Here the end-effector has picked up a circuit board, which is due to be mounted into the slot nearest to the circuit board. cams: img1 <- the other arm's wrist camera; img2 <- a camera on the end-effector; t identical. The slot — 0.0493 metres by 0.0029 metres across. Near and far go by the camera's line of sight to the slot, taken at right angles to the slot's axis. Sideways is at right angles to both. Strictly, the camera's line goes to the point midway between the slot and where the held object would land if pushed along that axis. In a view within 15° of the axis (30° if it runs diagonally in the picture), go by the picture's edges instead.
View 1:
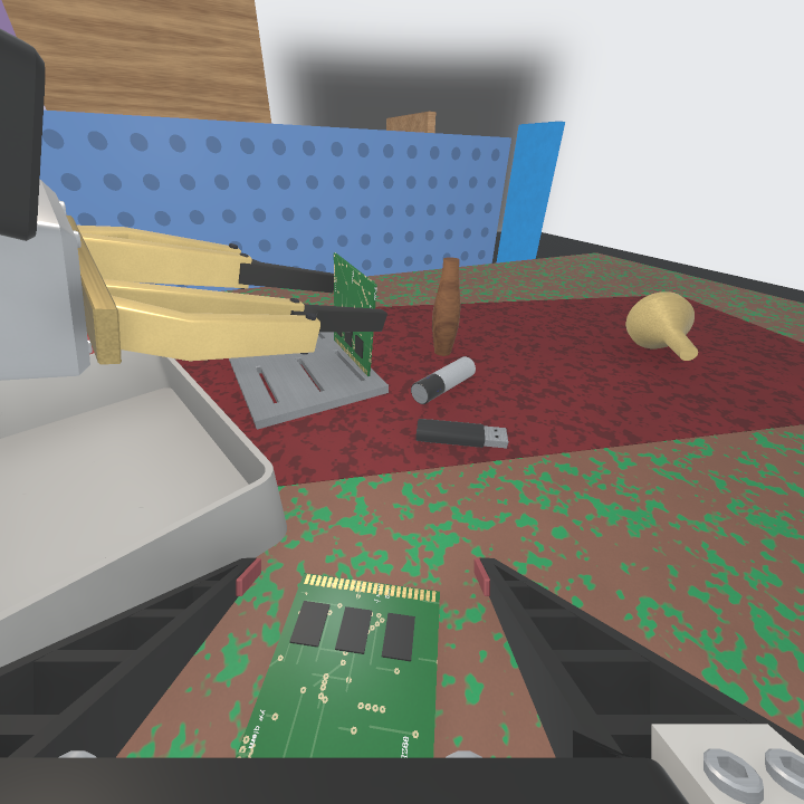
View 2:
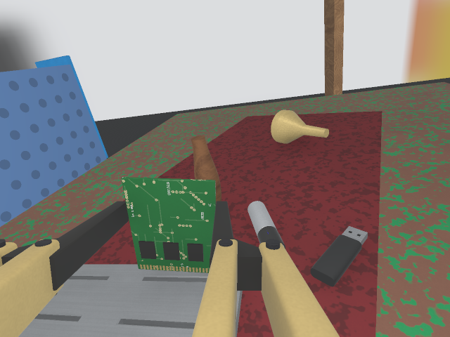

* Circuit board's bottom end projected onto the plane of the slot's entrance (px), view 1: (351,362)
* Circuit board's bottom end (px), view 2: (177,270)

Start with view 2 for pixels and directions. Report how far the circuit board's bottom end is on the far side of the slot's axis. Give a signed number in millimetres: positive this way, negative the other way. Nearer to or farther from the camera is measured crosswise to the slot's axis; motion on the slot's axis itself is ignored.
2.7
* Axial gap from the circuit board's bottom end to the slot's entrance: 4.1 mm
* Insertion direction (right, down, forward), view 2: [0.16, 0.90, 0.41]

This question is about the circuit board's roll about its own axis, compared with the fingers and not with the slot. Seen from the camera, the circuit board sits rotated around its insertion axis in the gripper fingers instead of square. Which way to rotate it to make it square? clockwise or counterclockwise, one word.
counterclockwise

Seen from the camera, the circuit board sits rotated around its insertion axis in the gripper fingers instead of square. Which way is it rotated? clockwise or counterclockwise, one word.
clockwise
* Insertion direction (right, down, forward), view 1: [-0.02, 0.83, 0.56]
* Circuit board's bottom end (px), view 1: (351,357)
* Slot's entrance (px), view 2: (179,278)
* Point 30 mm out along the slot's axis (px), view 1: (346,322)
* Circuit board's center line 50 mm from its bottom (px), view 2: (170,200)

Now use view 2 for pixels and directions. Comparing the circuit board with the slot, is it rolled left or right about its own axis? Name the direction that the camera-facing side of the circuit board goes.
Right

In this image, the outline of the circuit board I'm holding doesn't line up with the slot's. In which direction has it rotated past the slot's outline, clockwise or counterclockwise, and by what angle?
Counterclockwise, 6°.

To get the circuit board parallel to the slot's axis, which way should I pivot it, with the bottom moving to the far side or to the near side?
Near side
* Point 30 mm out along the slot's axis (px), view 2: (166,239)
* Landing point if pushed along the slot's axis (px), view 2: (179,275)
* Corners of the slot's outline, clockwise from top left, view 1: (333,350), (337,349), (365,379), (361,380)
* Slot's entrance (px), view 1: (348,364)

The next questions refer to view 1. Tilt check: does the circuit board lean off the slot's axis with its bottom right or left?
Left

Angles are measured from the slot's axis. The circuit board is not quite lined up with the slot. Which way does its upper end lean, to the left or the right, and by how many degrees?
To the right, 4°
